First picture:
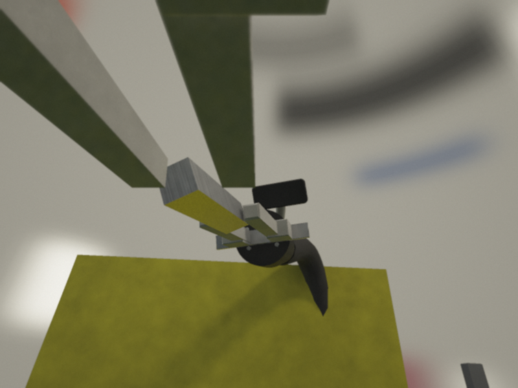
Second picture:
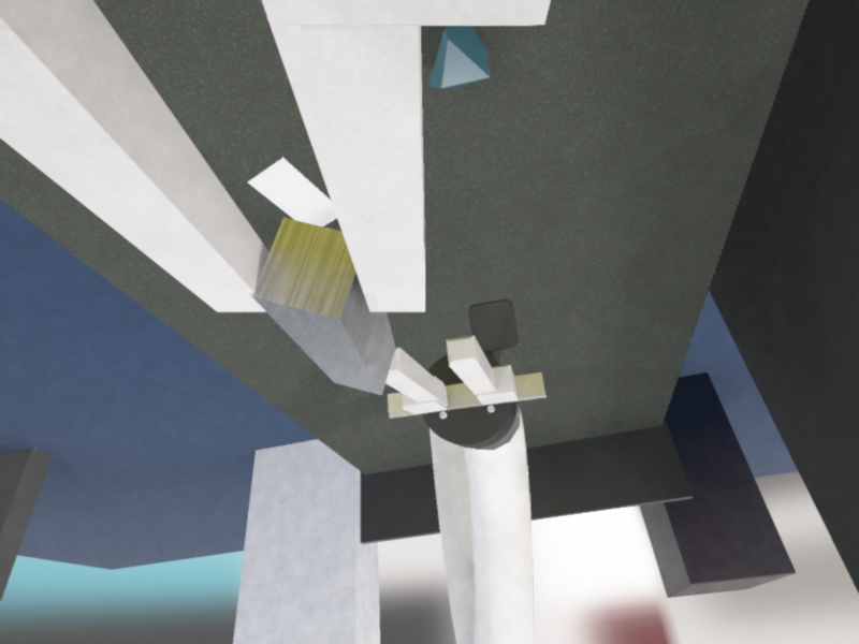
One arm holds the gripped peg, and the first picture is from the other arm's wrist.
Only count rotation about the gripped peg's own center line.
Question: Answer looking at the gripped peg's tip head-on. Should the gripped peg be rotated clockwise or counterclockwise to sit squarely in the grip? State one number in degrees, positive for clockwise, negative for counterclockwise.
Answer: 15
